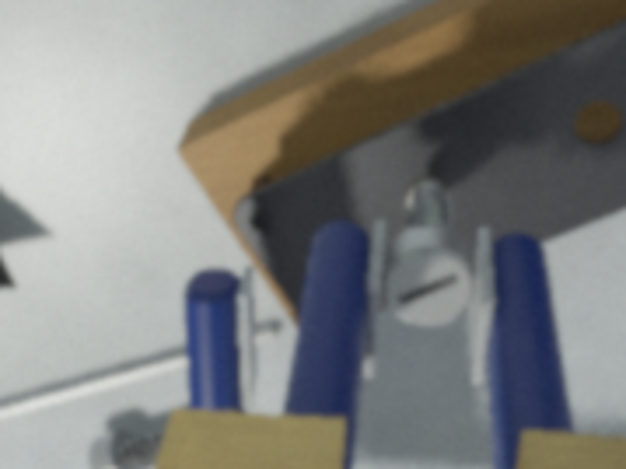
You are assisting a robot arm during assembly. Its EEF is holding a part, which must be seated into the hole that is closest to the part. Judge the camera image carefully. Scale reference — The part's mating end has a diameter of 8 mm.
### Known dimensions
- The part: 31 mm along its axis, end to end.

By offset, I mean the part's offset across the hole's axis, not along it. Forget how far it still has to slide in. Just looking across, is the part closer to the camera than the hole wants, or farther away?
closer
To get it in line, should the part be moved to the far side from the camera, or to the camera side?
To the far side from the camera, 3 mm.
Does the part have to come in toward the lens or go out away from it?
out
